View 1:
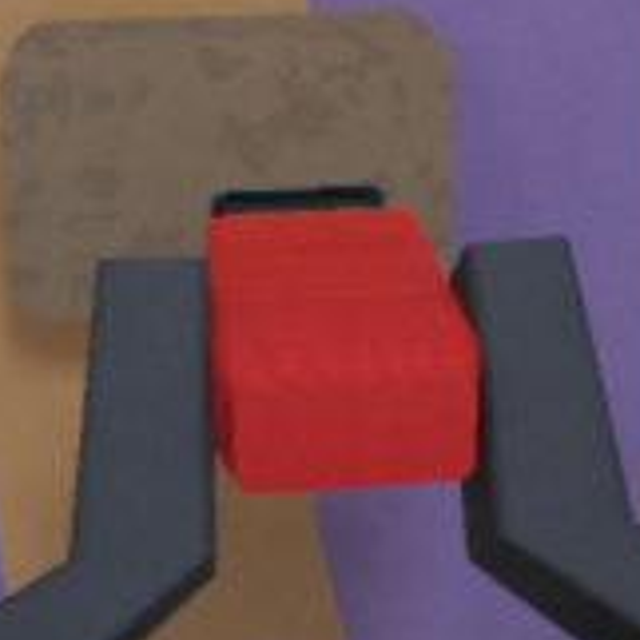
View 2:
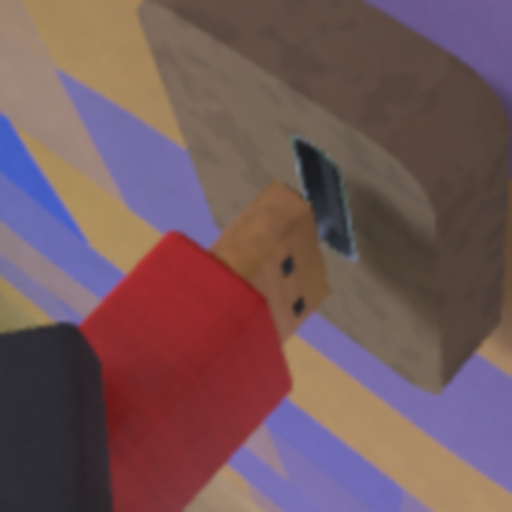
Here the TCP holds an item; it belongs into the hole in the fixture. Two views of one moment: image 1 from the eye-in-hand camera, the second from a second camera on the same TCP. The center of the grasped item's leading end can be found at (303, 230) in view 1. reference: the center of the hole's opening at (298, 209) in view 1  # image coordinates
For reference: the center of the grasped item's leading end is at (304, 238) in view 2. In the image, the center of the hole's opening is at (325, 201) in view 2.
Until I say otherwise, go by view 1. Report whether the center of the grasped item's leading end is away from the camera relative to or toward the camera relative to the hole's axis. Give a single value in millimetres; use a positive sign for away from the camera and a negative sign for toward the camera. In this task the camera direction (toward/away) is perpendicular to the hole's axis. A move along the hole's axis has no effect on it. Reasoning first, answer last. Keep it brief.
View 1: tip at (303, 230), hole at (298, 209)
View 2: tip at (304, 238), hole at (325, 201)
Let g be the gap along the axis, d the offset away from view 1's camera, and s the offset to the right in view 1
s ≈ 0.0 mm
In view 1 it looks 2.0 mm out along the axis: 0.35 g + 0.94 d = 2.0
In view 2 it looks 3.1 mm out along the axis: 0.95 g - 0.18 d - 0.26 s = 3.1
Solving: g = 3.4 mm, d = 0.9 mm
=> +0.9
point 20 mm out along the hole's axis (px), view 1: (318, 291)
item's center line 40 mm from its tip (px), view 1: (355, 436)
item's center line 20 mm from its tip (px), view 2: (126, 431)
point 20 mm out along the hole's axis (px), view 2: (150, 391)
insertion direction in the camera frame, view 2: [0.67, -0.72, 0.16]
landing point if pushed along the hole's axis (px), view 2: (333, 206)
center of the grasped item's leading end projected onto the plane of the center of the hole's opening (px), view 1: (300, 218)
